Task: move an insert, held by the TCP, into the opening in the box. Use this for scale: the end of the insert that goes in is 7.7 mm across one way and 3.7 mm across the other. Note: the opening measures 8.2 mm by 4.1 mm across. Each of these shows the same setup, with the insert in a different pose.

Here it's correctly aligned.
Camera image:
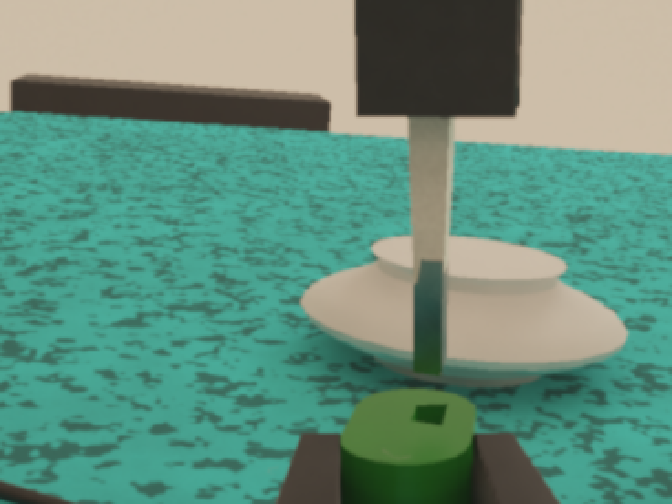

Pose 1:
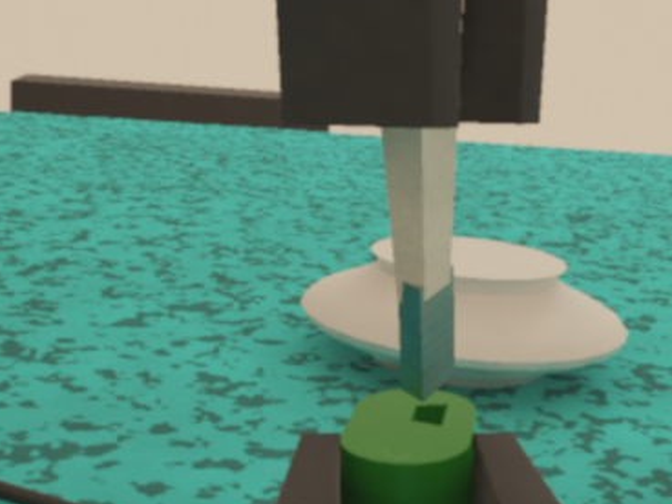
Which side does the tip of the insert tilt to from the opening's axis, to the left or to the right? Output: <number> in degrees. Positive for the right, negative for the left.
2

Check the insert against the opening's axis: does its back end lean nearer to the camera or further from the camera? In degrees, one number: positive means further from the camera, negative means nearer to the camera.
-11

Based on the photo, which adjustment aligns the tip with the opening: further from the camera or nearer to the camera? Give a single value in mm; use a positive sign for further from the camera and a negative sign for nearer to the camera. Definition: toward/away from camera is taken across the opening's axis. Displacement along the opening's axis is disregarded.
8.4

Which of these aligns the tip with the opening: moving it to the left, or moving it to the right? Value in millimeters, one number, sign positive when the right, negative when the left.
0.5
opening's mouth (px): (429, 413)
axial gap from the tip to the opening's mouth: 6.8 mm

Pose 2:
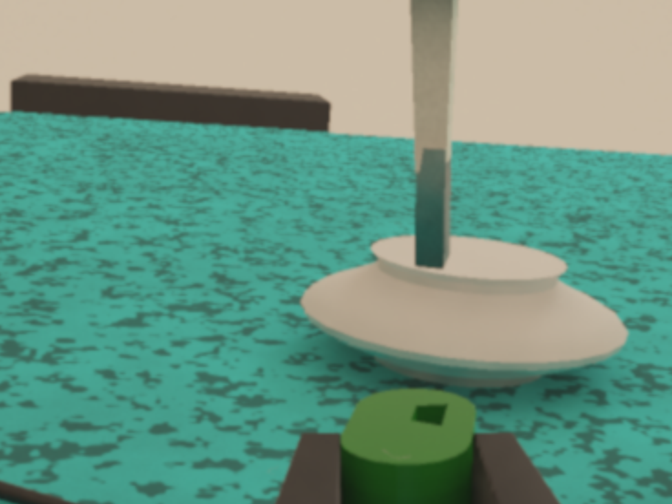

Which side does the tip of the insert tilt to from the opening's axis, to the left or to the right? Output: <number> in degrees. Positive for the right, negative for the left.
0

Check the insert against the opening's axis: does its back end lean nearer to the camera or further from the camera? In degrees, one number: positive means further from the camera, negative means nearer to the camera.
0

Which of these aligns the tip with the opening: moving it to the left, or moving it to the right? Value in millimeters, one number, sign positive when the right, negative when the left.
-0.1
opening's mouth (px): (429, 413)
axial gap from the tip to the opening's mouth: 20.0 mm

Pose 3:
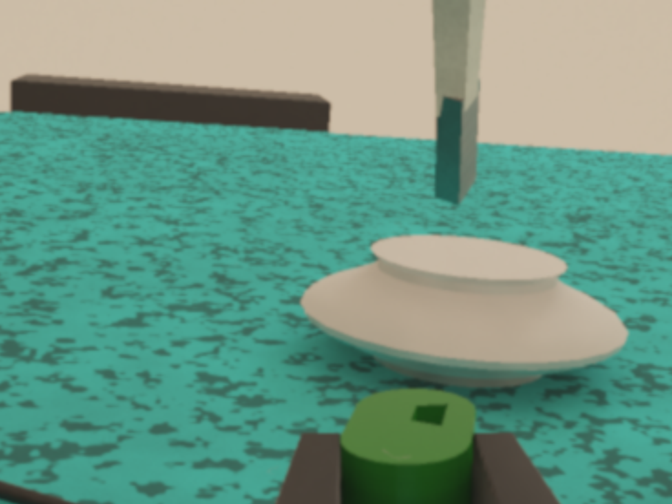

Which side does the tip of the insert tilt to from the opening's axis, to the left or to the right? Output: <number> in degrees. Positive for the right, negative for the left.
-1

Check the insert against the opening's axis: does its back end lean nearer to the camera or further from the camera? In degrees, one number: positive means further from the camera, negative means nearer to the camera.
-20

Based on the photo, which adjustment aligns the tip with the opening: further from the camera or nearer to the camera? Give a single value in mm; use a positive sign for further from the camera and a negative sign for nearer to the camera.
-10.0

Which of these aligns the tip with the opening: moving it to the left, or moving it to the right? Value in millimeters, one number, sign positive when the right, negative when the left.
-2.9
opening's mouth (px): (429, 413)
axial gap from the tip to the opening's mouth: 27.6 mm

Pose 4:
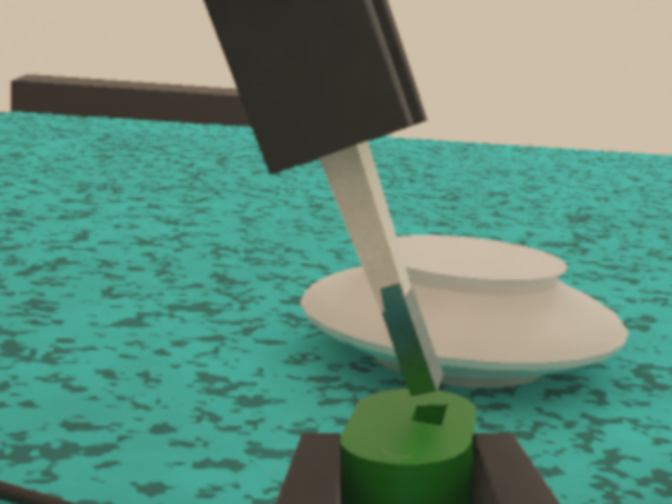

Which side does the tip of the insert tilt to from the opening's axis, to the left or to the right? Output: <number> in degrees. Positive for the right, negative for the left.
19

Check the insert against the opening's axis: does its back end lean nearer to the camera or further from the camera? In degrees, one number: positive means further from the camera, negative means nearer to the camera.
6

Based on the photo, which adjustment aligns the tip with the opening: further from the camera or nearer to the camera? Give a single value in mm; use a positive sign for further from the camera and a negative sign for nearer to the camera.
-1.8

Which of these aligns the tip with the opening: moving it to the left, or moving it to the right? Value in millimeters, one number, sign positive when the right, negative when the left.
0.3
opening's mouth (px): (429, 413)
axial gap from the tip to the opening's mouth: 2.9 mm

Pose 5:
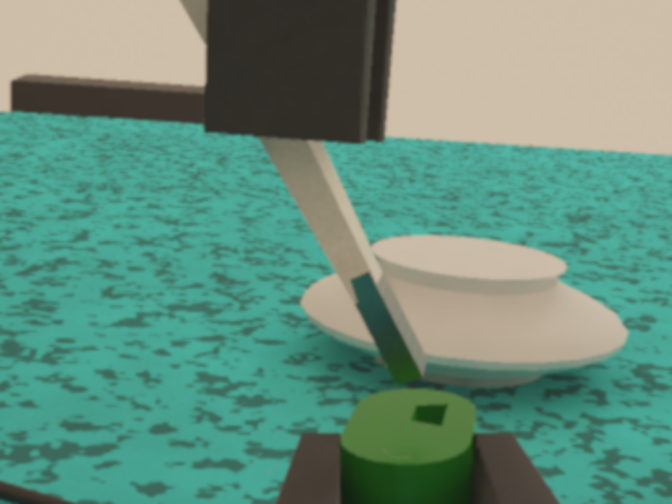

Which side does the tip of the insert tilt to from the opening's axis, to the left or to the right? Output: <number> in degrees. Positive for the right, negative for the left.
27

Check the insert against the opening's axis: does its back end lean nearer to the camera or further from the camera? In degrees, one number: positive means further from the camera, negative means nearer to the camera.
3

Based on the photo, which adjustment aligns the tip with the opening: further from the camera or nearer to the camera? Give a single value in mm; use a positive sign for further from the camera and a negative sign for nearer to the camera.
2.2

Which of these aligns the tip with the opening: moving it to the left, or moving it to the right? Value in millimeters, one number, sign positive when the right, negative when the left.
2.2
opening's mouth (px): (429, 413)
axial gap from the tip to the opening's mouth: 6.1 mm

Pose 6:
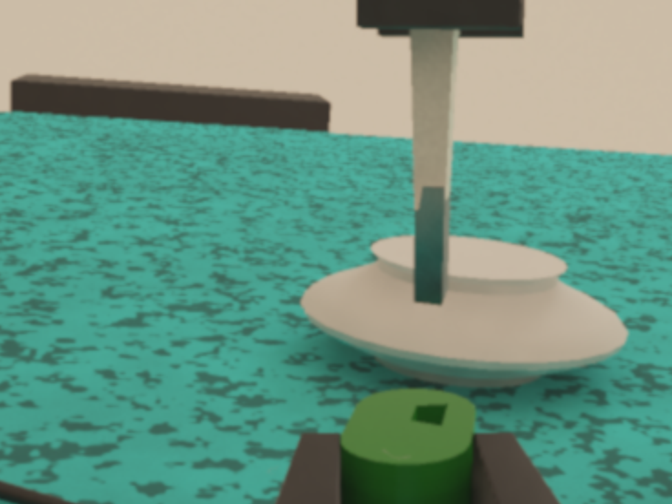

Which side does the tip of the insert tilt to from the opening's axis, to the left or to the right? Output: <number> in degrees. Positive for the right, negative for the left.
0

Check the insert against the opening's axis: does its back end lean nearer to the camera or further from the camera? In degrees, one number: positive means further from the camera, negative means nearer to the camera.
0

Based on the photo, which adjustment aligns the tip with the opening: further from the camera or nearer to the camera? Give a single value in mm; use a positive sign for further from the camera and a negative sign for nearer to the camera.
0.0

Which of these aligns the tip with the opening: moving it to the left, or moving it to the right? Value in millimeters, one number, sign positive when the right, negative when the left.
0.0
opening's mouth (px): (429, 413)
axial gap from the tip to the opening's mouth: 15.5 mm

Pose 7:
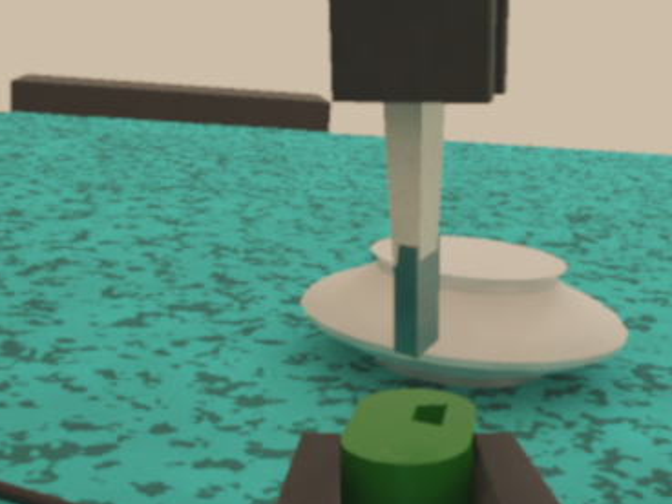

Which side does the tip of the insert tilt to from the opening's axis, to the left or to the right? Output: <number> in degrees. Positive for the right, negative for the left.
0

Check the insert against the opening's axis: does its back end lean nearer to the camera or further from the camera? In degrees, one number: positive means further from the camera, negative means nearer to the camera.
-4

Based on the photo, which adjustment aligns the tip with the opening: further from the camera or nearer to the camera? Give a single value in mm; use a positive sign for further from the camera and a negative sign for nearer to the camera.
-2.8

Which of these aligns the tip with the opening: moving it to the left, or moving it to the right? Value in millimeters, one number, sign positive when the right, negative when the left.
1.9
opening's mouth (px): (429, 413)
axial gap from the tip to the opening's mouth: 8.1 mm
